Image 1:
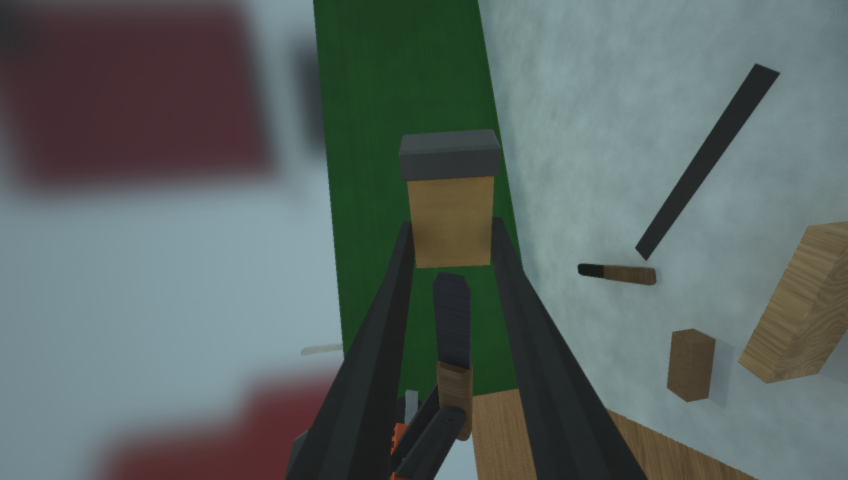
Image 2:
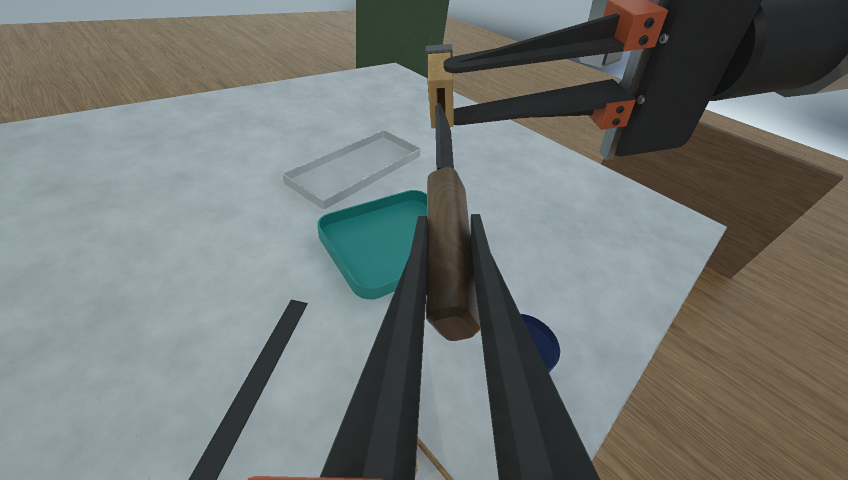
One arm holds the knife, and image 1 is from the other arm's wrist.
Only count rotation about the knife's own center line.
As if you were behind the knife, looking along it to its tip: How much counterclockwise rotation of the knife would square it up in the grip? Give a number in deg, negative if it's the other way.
-21
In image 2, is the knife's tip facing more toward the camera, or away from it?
Away
